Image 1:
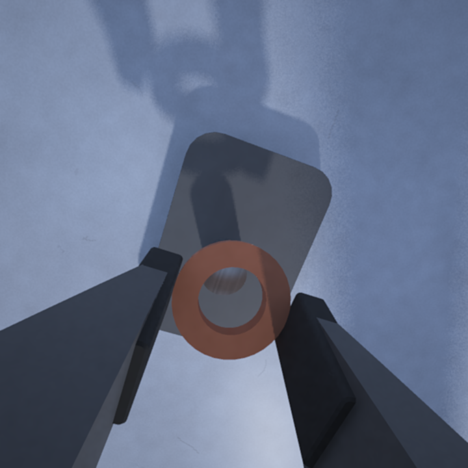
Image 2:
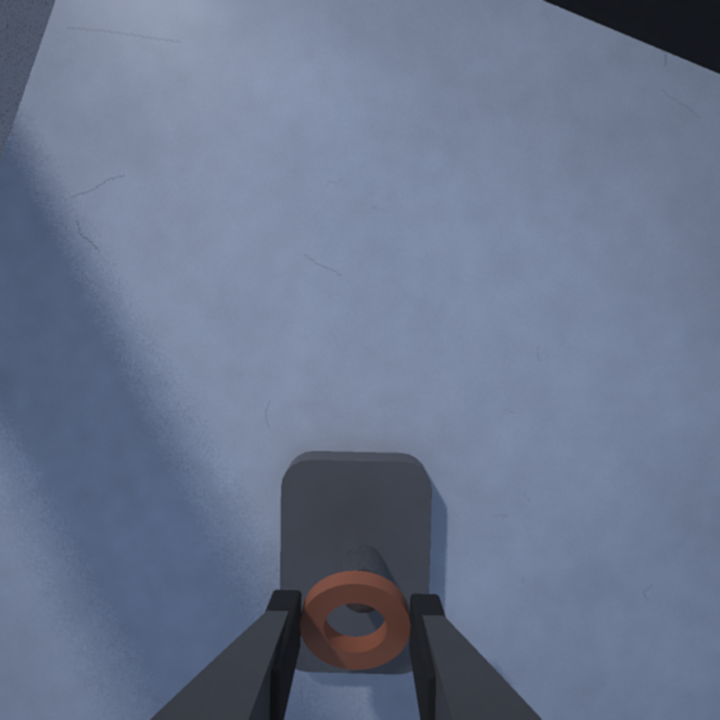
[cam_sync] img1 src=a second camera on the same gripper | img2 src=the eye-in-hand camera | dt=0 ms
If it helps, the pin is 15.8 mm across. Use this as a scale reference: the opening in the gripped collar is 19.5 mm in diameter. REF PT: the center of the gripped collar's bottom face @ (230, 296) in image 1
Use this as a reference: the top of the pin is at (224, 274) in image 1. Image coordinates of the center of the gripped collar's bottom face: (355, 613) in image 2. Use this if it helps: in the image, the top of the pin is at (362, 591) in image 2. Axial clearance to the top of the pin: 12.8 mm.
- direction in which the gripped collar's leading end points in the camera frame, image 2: [0.01, -0.29, 0.96]
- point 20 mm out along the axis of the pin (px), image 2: (362, 631)
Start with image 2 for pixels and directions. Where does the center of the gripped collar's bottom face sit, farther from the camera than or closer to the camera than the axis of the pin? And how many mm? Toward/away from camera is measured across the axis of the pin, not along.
closer, 1 mm
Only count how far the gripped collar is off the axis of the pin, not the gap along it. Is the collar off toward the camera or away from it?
toward
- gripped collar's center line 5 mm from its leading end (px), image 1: (232, 300)
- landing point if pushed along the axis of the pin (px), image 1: (229, 278)
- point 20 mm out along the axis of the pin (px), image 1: (224, 304)
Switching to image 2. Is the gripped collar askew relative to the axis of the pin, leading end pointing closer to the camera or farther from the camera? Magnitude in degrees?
closer, 13.3°
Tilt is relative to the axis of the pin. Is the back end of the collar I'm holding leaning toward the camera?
No.
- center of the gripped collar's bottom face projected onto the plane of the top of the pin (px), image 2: (356, 589)
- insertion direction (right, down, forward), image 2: [0.01, -0.06, 1.00]
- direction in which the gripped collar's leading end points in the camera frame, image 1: [-0.11, -0.05, 0.99]
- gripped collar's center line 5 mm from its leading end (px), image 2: (355, 627)
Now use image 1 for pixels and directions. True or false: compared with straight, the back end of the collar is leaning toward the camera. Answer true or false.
true
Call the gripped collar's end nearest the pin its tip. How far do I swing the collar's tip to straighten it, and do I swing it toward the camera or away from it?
12.6°, toward the camera
